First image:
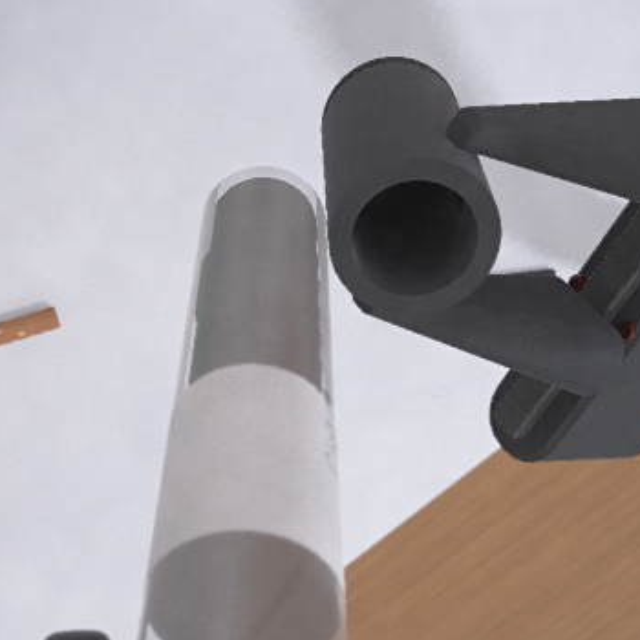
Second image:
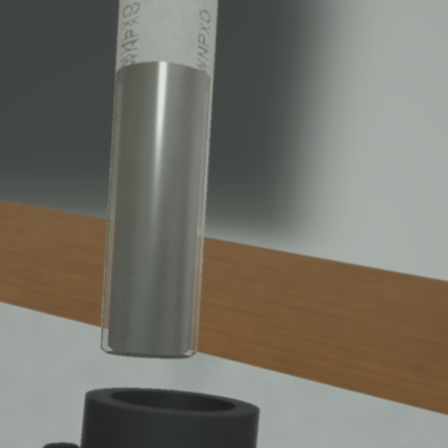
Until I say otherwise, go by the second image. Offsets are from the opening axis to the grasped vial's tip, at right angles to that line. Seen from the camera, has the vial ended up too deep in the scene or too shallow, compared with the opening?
Too deep
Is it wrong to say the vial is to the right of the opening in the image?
Yes
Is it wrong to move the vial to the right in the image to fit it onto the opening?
No
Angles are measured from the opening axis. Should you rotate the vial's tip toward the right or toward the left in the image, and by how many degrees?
Toward the left, 2°
